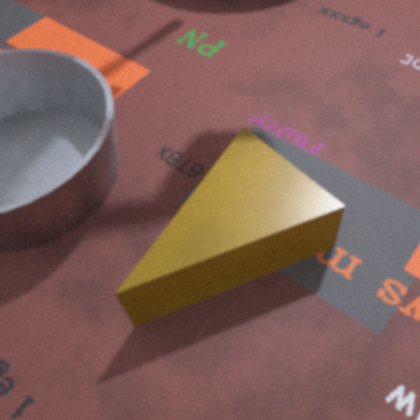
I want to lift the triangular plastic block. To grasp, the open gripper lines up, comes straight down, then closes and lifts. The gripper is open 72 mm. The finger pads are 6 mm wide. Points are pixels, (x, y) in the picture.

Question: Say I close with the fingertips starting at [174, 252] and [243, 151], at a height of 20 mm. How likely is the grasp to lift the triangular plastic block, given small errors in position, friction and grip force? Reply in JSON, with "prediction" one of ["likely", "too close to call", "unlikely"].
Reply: {"prediction": "unlikely"}
